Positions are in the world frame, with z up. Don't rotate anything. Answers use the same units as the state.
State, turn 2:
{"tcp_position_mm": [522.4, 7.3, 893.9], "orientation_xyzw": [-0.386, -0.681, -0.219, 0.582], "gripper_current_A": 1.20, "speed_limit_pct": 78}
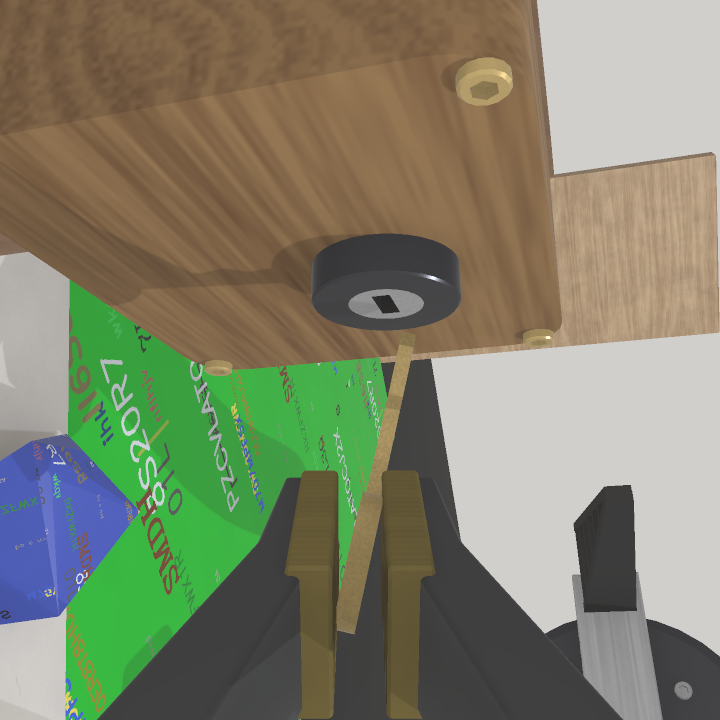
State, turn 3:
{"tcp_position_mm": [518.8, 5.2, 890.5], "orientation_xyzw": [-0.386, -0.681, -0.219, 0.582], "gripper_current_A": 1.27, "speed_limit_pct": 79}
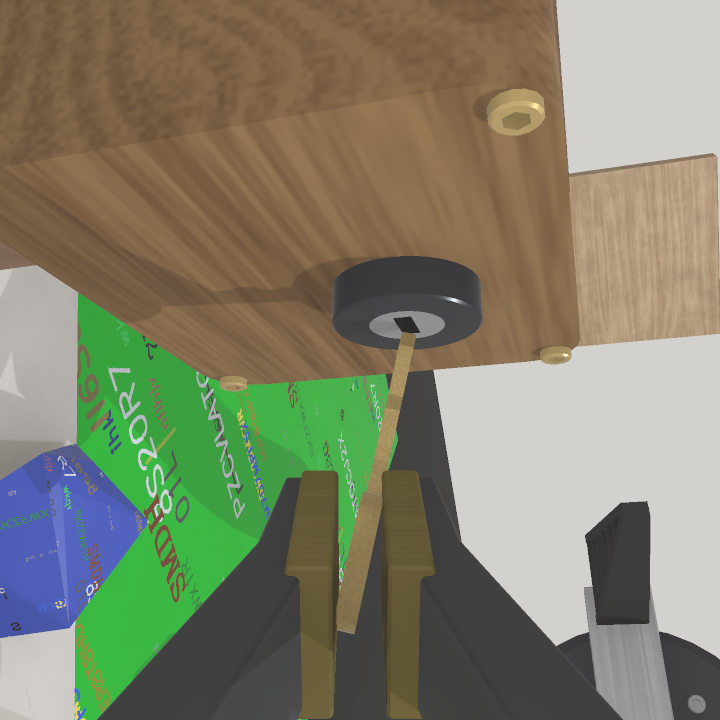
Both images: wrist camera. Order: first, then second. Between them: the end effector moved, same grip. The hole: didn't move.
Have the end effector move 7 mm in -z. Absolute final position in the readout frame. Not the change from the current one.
[518.8, 5.2, 883.5]
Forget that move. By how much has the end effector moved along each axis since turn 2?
[-3.6, -2.1, -3.4]
